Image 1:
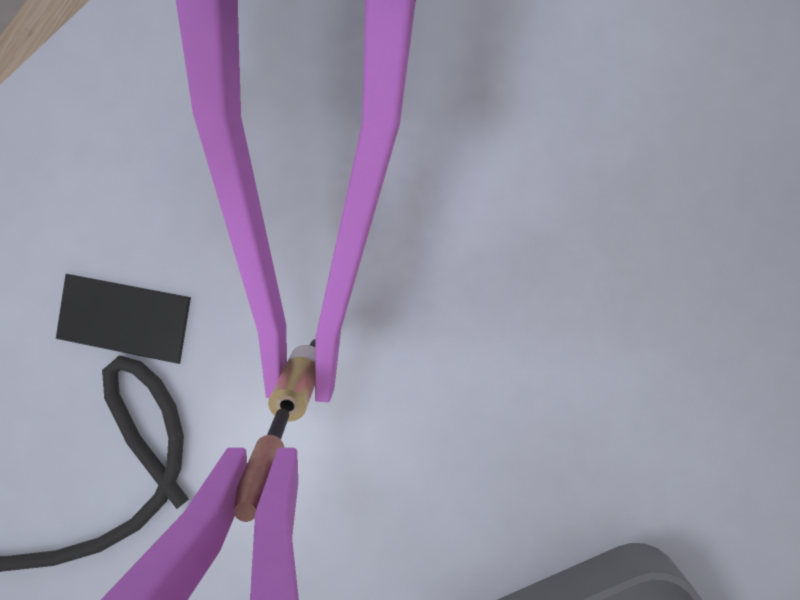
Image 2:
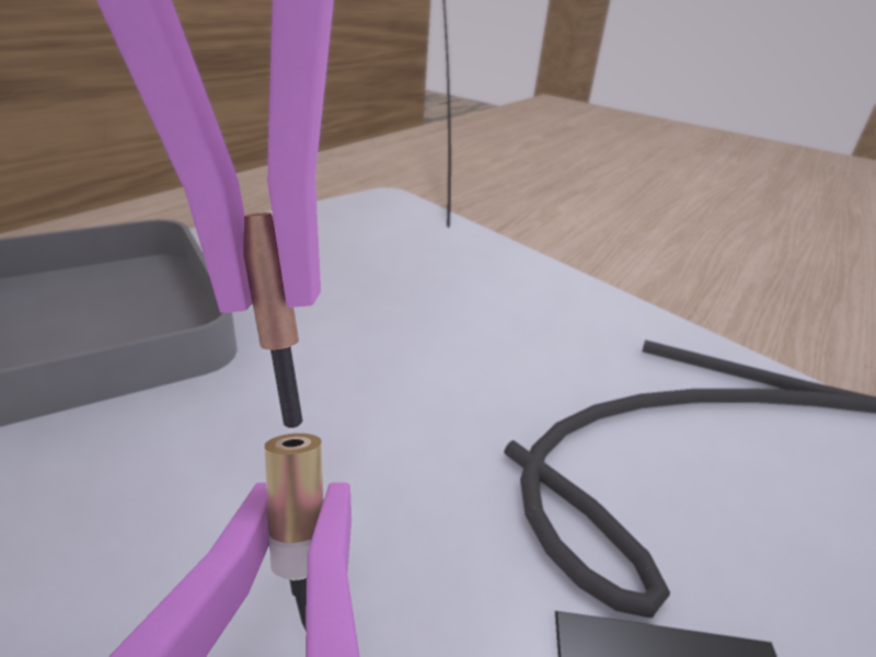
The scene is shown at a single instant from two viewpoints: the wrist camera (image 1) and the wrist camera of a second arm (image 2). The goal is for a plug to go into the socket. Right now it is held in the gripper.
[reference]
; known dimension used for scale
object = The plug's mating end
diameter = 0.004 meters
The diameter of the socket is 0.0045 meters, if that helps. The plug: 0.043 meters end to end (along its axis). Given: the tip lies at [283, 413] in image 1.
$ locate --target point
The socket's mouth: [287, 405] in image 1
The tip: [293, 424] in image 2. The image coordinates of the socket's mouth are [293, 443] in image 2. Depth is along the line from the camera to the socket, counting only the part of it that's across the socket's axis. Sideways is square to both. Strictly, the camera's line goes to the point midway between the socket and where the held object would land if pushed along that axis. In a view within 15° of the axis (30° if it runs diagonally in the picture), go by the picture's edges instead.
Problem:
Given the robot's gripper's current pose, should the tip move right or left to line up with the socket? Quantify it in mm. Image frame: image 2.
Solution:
0 mm
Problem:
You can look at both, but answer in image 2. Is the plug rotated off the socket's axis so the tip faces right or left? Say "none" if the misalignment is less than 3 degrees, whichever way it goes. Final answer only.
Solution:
right
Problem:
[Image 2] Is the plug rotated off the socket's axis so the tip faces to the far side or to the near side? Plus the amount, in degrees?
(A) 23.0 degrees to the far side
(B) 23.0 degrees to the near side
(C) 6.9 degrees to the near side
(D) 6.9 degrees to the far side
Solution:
D
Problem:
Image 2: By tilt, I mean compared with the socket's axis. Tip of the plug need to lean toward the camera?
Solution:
Yes
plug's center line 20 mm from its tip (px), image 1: [268, 452]
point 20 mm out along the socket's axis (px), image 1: [268, 450]
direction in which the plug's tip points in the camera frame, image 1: [-0.03, -0.27, 0.96]
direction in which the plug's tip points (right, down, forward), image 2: [0.07, 0.95, 0.32]
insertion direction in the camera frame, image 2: [0.00, 0.98, 0.18]
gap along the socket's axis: 4 mm
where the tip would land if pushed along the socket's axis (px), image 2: [294, 443]
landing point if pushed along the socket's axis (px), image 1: [286, 405]
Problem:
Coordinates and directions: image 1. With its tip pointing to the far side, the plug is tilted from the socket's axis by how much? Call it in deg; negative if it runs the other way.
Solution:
9.2
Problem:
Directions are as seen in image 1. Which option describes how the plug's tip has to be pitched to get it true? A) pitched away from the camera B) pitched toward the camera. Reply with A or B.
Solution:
B
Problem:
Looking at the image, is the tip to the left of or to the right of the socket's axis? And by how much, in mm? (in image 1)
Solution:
0 mm
